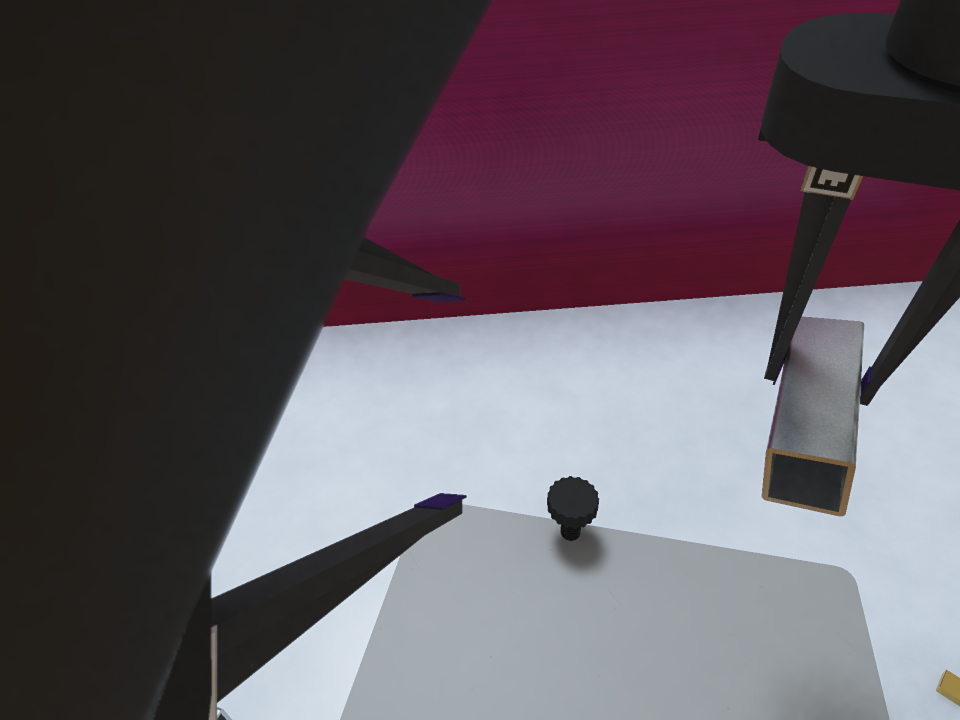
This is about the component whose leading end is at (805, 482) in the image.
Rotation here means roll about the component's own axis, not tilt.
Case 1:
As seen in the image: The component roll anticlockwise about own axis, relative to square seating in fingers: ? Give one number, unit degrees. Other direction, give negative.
+11

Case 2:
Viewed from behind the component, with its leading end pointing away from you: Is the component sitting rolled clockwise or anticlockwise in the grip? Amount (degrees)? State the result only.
clockwise, 11°

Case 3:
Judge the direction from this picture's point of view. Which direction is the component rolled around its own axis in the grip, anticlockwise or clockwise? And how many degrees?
anticlockwise, 11°
